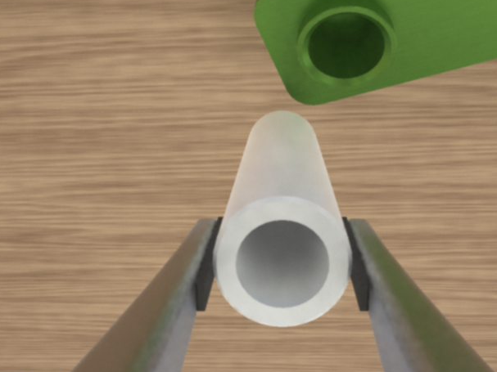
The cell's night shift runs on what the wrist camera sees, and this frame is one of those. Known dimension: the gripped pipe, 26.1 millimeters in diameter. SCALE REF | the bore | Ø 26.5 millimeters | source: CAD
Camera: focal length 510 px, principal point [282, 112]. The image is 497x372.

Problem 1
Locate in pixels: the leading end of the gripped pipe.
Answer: [282, 144]

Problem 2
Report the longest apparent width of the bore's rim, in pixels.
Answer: 78 px

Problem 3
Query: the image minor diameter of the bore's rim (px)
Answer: 64 px

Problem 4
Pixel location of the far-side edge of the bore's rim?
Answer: [344, 82]

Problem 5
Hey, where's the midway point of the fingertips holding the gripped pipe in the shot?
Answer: [282, 227]

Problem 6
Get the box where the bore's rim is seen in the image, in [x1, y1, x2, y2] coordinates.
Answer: [307, 17, 385, 81]

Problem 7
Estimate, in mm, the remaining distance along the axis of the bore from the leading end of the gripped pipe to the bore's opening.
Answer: 8.4 mm

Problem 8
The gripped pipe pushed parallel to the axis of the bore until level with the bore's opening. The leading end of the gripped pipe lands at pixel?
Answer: [283, 129]

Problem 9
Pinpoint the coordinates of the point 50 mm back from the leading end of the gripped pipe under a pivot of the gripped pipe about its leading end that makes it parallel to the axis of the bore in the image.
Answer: [275, 258]

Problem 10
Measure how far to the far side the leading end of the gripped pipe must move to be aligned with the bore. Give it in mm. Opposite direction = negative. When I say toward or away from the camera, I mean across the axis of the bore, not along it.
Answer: -36.5

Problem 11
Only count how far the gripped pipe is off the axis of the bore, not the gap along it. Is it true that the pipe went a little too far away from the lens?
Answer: Yes

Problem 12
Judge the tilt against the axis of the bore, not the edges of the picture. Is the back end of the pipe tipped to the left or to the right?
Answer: right

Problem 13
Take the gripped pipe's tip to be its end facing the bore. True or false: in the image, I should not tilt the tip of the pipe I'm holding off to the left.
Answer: True

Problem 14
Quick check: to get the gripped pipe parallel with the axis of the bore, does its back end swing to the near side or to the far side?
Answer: Far side

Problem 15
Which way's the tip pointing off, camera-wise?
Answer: Away from the camera.

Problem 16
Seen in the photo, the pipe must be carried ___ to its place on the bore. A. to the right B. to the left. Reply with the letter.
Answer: A
